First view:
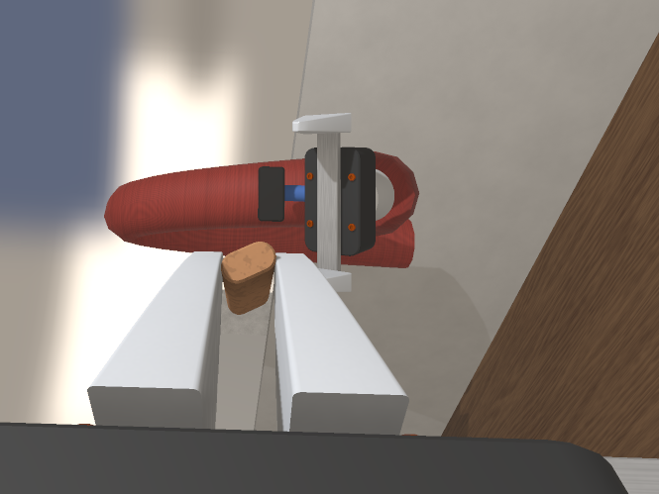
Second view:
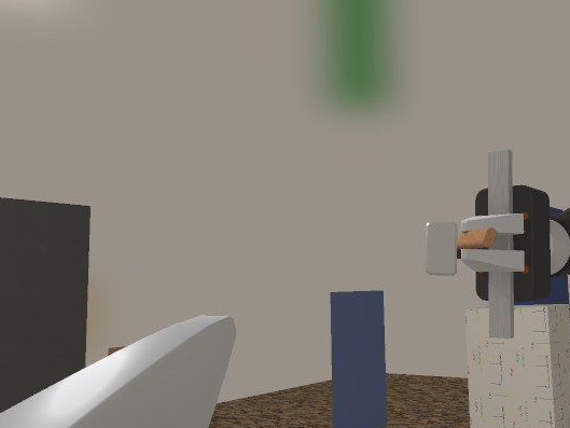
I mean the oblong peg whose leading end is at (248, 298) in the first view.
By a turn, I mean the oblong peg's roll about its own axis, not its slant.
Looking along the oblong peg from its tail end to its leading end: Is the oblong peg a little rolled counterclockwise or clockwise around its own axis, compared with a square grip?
Counterclockwise
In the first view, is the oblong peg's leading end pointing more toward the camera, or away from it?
Away
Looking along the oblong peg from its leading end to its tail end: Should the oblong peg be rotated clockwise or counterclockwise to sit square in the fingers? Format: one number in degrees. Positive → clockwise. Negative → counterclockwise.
-25.4
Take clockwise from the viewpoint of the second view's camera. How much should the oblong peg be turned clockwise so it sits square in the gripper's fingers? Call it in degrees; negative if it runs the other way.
-25.4
